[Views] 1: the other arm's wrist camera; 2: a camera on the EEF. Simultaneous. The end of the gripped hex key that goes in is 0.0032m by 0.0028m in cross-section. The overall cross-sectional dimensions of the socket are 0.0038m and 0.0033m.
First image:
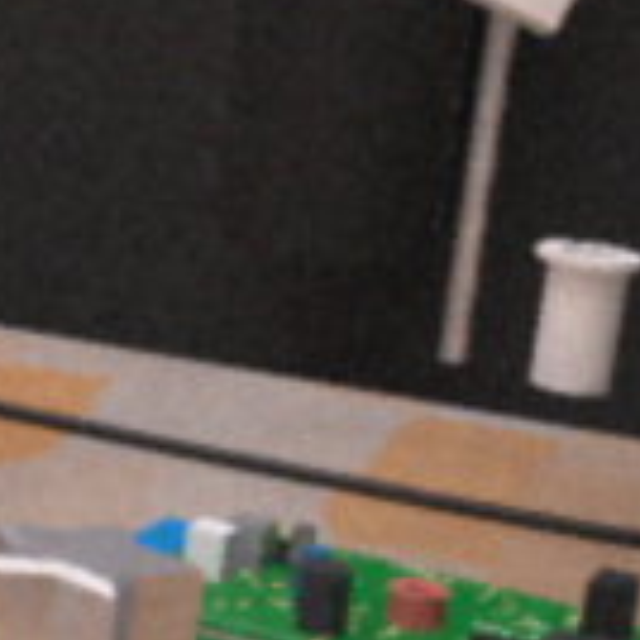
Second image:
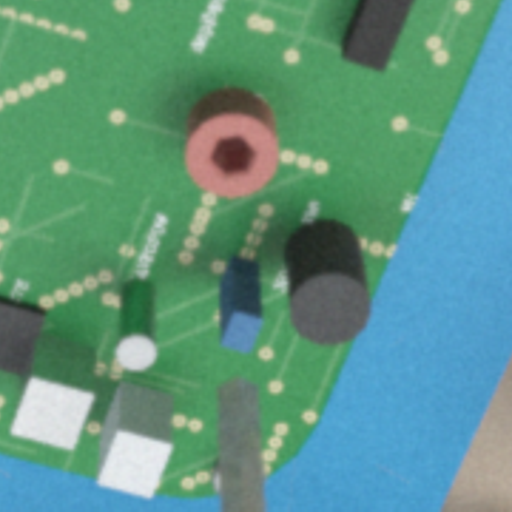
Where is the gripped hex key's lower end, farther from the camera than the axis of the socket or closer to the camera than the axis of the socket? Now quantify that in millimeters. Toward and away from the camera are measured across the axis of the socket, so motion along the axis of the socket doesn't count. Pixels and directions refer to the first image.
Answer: 0 mm
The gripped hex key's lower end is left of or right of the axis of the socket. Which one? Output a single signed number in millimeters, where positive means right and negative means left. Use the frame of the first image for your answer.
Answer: 0
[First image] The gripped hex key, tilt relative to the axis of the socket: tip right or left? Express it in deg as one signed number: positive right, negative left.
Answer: 0
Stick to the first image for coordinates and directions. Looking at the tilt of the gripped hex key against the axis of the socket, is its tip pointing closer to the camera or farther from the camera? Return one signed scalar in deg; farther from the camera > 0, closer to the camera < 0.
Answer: 0
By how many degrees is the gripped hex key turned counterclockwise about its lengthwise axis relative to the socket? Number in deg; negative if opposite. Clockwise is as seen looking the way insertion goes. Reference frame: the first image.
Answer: 21
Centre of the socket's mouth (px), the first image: [419, 587]
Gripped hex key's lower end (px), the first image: [451, 361]
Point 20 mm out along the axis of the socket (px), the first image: [441, 443]
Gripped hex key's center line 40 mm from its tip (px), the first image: [498, 50]
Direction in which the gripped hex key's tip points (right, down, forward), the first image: [-0.11, 0.95, 0.28]
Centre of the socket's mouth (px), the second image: [232, 156]
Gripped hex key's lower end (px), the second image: [237, 394]
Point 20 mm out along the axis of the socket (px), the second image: [239, 296]
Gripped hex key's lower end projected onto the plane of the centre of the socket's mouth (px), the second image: [226, 158]
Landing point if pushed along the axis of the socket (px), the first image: [417, 586]
